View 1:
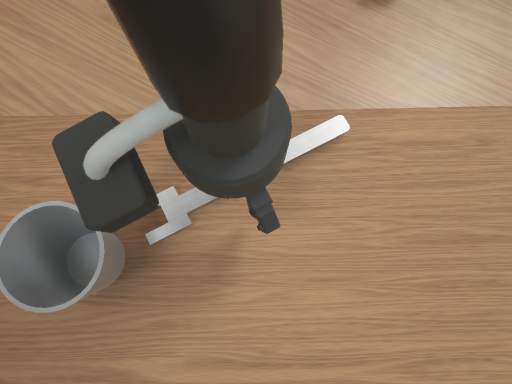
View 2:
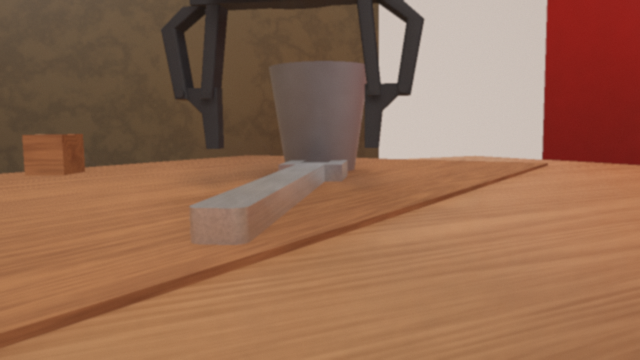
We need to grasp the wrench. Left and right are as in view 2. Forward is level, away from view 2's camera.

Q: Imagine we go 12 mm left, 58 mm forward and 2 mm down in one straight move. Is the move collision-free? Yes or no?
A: Yes
